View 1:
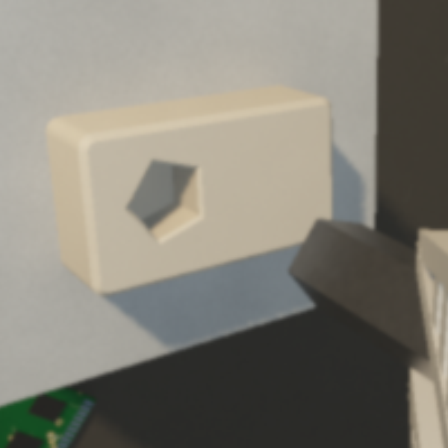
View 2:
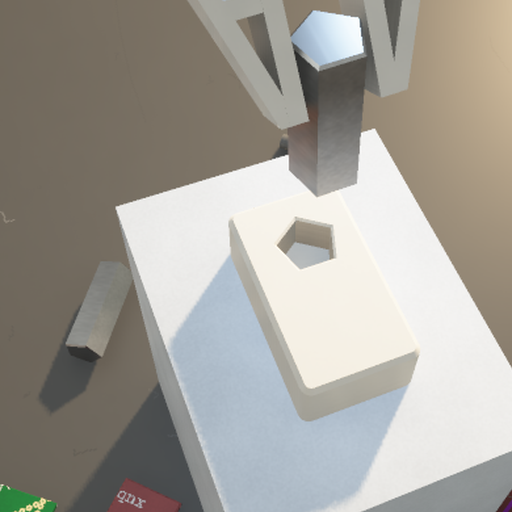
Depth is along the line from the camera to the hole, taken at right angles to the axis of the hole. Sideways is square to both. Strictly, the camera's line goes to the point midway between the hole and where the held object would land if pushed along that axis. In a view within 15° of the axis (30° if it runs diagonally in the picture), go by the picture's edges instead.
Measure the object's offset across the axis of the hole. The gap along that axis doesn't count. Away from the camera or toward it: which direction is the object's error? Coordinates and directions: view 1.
Away from the camera.
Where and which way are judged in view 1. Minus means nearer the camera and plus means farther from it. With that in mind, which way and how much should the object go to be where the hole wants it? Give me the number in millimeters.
-6 mm
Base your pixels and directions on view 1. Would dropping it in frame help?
Yes
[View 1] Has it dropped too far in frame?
No
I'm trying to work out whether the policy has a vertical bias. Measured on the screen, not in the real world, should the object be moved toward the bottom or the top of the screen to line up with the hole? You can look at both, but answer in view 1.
Bottom
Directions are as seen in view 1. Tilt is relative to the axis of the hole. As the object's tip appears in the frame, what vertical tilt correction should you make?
Tip tilted down
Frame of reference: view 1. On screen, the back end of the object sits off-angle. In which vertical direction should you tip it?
Up
